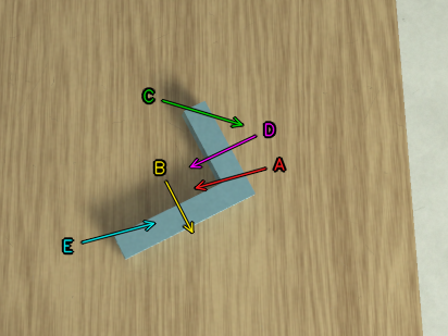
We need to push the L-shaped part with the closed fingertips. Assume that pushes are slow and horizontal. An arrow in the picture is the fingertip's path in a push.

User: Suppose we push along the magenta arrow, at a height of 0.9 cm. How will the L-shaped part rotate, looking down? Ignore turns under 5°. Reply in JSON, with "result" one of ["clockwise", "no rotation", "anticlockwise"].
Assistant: {"result": "anticlockwise"}

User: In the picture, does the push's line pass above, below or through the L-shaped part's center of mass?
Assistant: Above it

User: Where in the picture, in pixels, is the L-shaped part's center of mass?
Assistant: [194, 189]

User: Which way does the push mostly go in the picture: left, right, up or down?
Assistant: left
